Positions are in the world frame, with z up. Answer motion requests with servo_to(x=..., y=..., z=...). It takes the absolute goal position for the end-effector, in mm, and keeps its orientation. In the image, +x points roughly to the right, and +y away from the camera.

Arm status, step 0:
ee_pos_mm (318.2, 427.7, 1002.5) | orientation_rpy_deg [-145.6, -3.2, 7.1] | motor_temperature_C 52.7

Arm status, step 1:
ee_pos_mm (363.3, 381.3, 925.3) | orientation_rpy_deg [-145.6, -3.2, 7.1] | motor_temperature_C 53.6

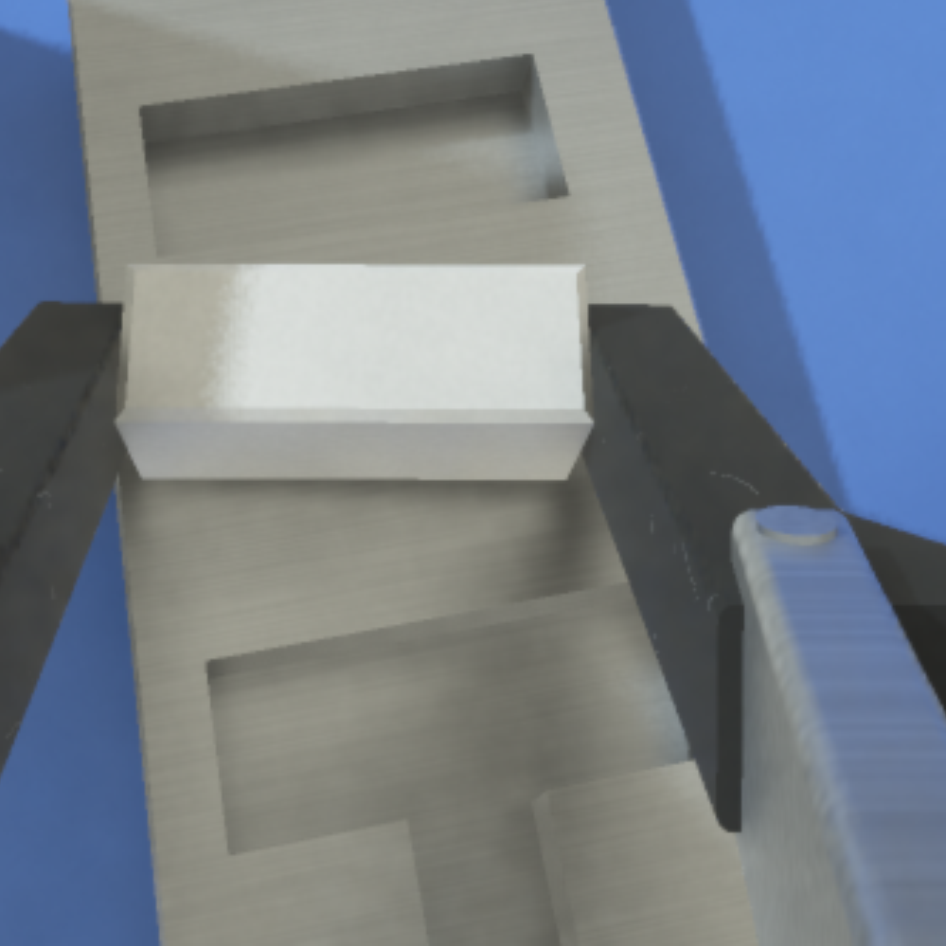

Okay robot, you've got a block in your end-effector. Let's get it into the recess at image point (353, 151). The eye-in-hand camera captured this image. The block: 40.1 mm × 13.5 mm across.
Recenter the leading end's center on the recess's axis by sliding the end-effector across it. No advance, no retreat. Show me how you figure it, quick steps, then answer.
Now at (363.3, 381.3, 925.3)
Move by (-3.8, 28.0, 0.0)
x: 363.3 - 3.8 = 359.5
y: 381.3 + 28.0 = 409.3
z: 925.3 + 0.0 = 925.3
Final answer: servo_to(x=359.5, y=409.3, z=925.3)

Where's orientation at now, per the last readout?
[-145.6, -3.2, 7.1]

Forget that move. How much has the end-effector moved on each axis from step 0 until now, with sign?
(45.1, -46.4, -77.2)
